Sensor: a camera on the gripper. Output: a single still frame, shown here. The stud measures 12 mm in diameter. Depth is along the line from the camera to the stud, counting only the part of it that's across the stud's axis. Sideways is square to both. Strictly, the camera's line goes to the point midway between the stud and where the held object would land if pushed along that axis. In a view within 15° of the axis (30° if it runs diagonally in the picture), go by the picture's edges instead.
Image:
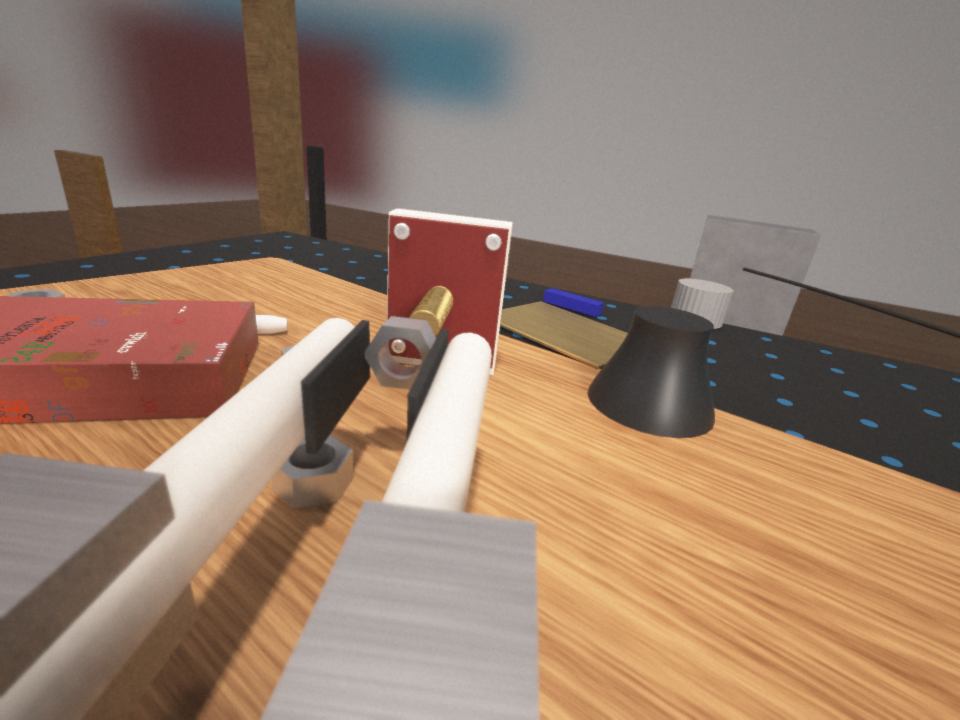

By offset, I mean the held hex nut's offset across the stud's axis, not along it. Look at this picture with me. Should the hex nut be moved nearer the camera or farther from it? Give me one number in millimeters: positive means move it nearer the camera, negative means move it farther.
-1 mm
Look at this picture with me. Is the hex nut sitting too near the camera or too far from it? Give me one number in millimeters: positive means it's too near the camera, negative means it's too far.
+1 mm
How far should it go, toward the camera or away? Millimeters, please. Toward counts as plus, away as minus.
-1 mm
